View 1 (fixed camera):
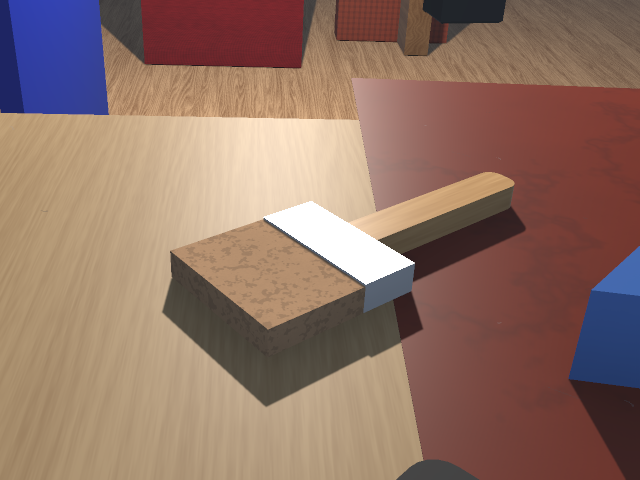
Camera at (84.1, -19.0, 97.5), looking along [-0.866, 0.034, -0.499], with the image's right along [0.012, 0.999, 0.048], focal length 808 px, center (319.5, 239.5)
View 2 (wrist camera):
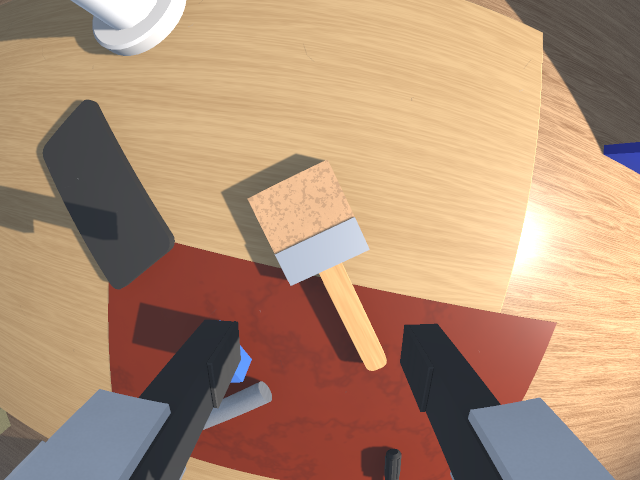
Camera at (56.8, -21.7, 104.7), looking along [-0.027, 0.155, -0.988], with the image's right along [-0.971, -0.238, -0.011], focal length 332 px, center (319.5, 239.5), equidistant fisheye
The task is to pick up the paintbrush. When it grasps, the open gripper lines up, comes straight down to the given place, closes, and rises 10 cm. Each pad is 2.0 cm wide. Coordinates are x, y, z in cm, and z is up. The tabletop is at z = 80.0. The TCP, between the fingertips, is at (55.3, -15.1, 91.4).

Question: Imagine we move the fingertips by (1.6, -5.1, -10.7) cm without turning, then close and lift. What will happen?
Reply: A finger hits the paintbrush on the way in.

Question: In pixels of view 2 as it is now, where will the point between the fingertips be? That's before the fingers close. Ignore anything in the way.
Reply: (317, 207)

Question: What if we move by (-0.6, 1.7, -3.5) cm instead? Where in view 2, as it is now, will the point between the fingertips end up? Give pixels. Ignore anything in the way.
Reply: (325, 344)

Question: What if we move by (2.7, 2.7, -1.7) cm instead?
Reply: (258, 361)

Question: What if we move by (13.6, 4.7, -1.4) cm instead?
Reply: (83, 333)

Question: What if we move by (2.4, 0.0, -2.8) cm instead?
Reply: (276, 309)

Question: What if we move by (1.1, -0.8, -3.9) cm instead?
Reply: (305, 294)

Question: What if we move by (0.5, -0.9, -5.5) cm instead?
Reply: (317, 286)

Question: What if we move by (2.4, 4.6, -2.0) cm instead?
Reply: (258, 387)

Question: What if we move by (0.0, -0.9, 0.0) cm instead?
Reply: (325, 325)
